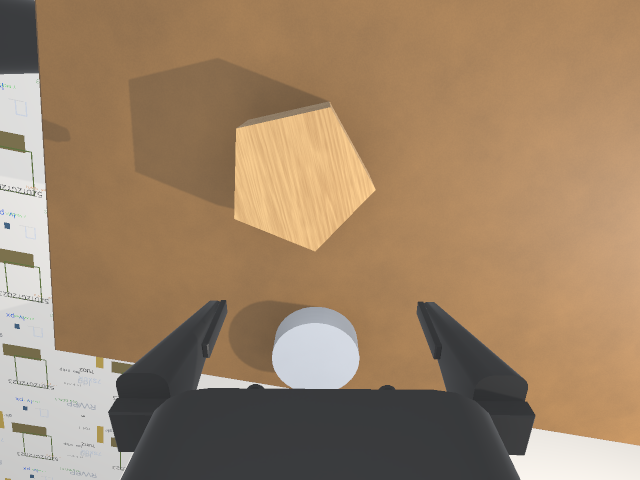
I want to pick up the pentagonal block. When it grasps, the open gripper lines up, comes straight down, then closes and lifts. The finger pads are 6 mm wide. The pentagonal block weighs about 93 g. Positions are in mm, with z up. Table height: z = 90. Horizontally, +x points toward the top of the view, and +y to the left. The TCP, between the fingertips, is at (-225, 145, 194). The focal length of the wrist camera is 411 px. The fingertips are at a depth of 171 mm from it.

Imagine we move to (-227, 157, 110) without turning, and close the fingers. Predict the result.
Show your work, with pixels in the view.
Open fingertips: (236, 234) and (366, 234)
Their height above the table: 20 mm
Way in: clear.
The fingers overlap it by 18 mm from their tips.
They only catch its edge, so the first finger pushes it aside.
Answer: A finger catches its edge, and pushes it aside.
